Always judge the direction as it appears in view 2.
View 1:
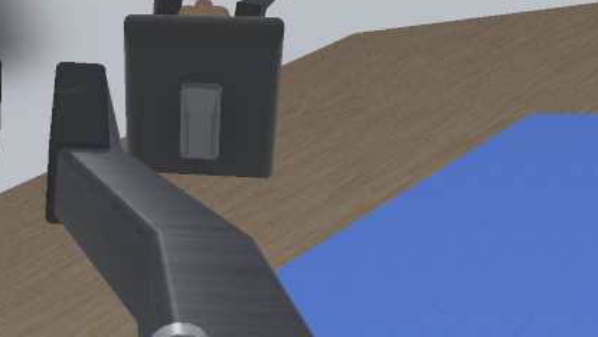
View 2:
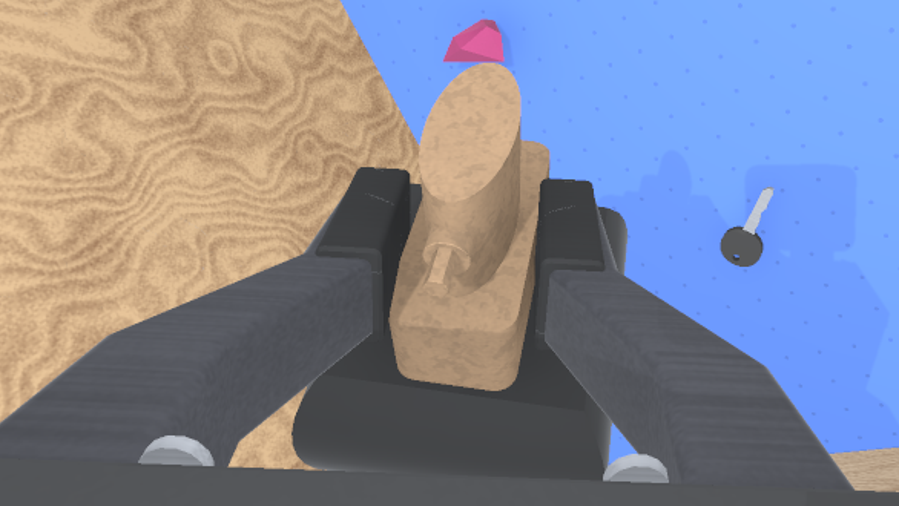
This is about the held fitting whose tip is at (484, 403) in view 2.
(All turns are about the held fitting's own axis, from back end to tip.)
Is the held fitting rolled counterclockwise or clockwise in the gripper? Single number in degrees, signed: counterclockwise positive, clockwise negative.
-7
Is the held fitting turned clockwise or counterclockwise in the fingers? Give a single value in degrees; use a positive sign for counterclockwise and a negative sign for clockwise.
-7
